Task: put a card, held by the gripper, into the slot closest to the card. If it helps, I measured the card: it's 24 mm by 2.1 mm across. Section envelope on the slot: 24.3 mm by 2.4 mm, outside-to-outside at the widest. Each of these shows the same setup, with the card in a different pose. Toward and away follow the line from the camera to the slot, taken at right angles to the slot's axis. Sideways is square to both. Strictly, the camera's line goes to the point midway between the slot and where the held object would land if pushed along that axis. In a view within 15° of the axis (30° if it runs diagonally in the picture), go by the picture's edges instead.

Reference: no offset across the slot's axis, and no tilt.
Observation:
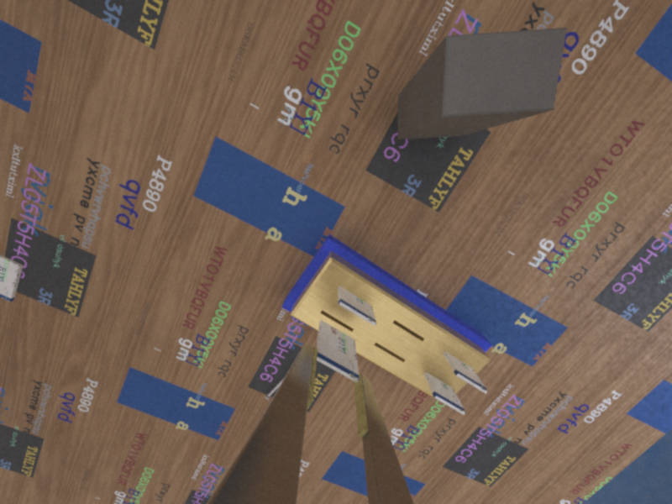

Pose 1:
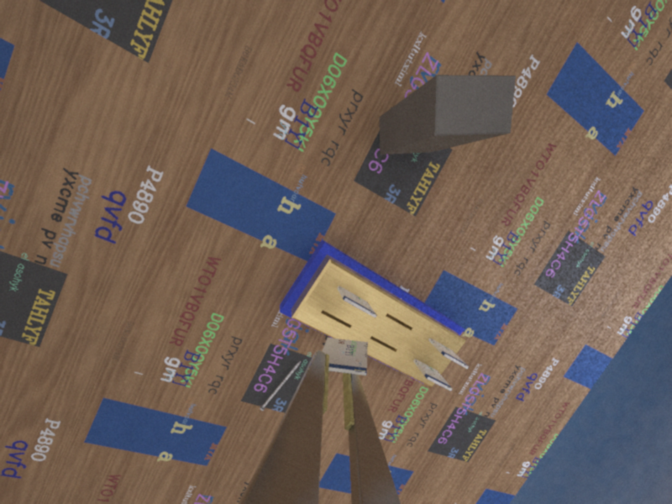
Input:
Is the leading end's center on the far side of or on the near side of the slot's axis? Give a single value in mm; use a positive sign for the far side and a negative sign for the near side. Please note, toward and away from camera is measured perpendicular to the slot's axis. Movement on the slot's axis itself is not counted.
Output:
3
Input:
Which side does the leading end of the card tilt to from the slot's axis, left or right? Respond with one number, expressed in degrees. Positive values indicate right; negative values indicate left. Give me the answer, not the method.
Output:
14.7
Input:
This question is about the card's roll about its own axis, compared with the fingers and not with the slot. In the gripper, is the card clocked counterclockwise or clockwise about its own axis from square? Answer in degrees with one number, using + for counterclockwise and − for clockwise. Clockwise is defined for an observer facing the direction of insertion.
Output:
31.2
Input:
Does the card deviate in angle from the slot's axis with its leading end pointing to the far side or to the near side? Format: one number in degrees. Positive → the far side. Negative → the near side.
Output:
14.3
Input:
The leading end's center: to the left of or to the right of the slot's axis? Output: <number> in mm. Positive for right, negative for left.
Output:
1
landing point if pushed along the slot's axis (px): (339, 322)
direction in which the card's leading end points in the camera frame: [0.14, -0.10, 0.99]

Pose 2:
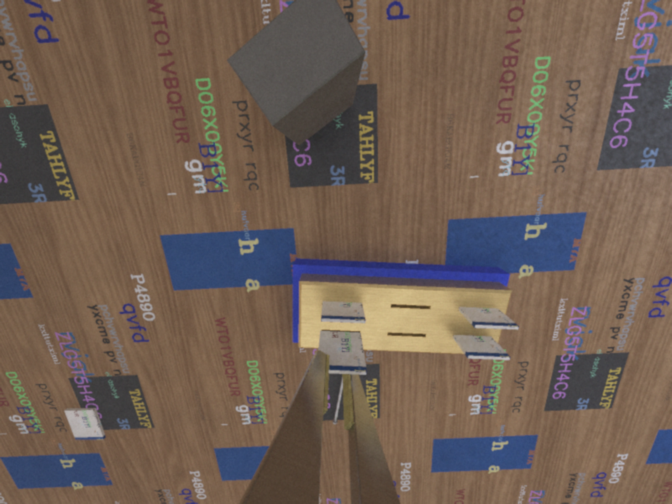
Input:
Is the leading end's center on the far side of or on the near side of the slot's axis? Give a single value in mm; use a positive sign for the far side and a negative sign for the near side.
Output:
-5
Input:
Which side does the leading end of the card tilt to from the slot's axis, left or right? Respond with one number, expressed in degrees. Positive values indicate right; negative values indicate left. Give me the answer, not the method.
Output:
0.0
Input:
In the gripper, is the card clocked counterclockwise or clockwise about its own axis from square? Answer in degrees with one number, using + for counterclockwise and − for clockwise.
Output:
31.1
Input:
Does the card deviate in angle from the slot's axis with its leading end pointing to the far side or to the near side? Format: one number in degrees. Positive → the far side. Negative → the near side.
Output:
0.0
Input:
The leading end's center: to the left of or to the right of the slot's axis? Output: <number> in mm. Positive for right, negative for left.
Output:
0
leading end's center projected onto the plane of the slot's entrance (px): (340, 325)
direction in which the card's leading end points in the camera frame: [0.00, -0.29, 0.96]

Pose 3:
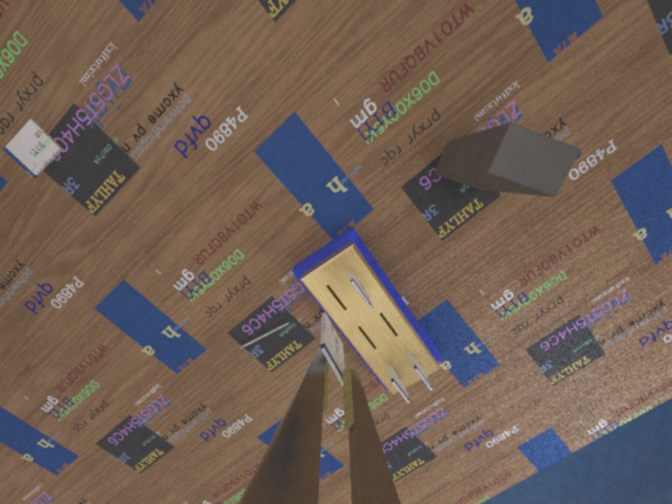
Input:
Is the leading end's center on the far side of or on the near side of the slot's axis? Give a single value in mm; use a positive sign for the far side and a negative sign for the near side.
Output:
0
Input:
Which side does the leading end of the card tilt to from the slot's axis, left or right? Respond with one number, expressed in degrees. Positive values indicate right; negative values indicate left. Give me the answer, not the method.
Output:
-0.2
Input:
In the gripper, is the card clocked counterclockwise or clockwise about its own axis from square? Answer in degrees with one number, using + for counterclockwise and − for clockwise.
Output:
-30.4
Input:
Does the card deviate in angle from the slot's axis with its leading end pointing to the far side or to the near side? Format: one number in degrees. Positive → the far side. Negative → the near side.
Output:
-0.3
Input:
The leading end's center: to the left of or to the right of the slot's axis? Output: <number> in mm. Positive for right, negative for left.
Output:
-3
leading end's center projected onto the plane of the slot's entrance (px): (332, 298)
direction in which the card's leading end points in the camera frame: [-0.02, -0.28, 0.96]

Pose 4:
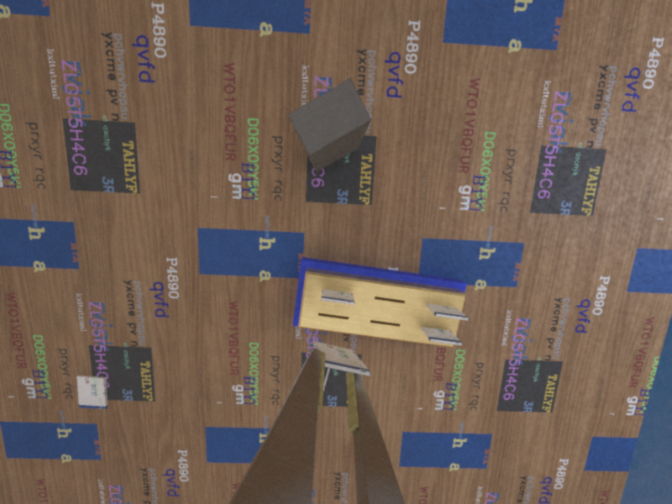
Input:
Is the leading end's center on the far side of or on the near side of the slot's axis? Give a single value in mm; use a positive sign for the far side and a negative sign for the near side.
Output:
-3
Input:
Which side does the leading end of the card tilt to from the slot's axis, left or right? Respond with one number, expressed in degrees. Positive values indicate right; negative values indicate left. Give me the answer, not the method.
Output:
-12.3
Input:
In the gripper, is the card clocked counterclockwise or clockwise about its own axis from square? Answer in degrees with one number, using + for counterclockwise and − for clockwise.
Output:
15.7
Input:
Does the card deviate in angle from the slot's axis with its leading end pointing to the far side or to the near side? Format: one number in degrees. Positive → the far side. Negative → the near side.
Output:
10.4
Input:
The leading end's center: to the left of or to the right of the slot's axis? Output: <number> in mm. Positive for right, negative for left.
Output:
-1
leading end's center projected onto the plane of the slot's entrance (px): (332, 313)
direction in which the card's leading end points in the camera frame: [-0.23, 0.02, 0.97]

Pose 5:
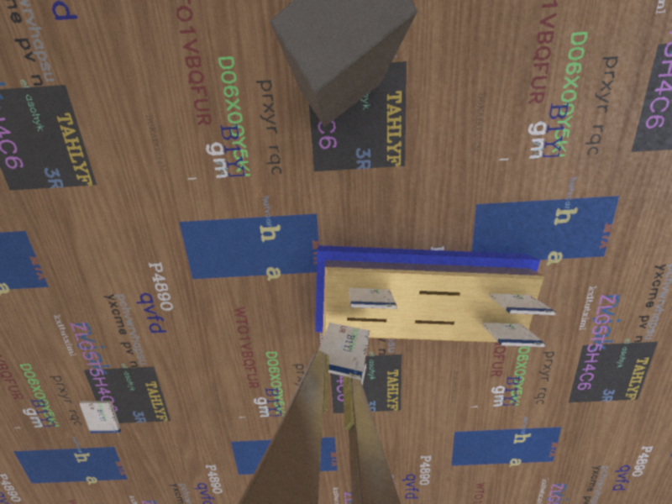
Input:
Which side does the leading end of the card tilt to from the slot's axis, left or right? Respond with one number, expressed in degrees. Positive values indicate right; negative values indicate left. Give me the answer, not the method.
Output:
14.9
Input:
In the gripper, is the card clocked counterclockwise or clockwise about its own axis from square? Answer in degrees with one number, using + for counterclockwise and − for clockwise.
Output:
31.7
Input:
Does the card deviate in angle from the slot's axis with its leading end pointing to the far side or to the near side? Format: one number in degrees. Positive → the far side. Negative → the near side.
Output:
-6.9
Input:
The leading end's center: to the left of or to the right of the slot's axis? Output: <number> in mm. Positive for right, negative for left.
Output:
-11
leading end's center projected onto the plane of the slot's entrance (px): (348, 320)
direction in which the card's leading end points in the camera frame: [0.24, -0.43, 0.87]

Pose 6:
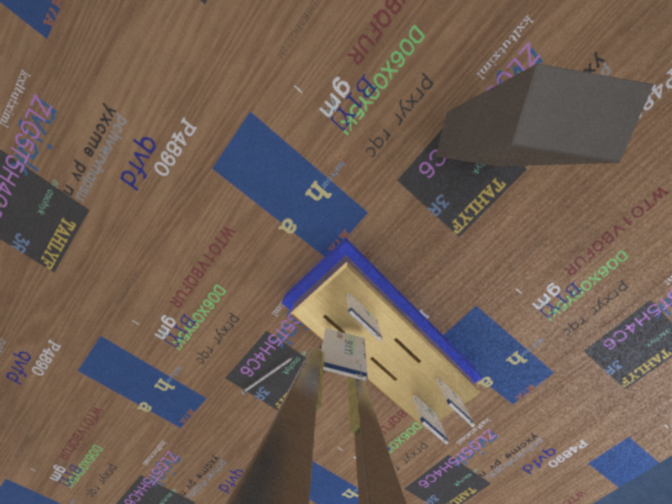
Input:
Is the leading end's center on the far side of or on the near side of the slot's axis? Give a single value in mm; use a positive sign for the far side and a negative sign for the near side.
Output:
2
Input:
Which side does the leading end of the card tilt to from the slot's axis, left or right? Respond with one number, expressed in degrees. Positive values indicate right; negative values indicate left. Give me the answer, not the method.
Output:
3.5
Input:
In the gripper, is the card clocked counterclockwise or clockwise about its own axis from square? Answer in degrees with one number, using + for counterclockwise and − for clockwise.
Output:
19.6
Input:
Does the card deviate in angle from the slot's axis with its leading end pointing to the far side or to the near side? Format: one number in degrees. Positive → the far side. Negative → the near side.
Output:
0.6
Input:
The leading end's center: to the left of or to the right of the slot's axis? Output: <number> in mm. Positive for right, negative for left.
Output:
4
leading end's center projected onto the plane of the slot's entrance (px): (344, 330)
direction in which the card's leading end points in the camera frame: [0.06, -0.28, 0.96]
